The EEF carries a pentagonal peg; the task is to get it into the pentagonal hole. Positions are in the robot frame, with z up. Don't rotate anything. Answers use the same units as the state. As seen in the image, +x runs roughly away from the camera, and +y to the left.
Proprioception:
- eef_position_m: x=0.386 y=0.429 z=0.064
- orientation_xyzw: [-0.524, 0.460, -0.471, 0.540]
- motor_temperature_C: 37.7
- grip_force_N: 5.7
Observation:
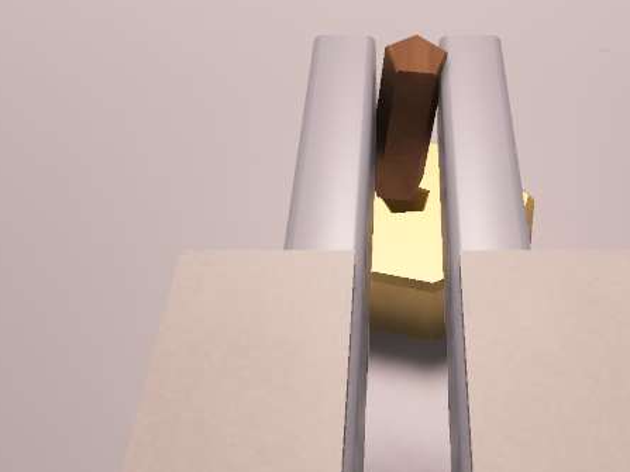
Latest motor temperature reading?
37.7 C
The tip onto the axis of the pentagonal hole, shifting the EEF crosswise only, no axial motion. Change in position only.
x=0.028 y=0.002 z=0.000
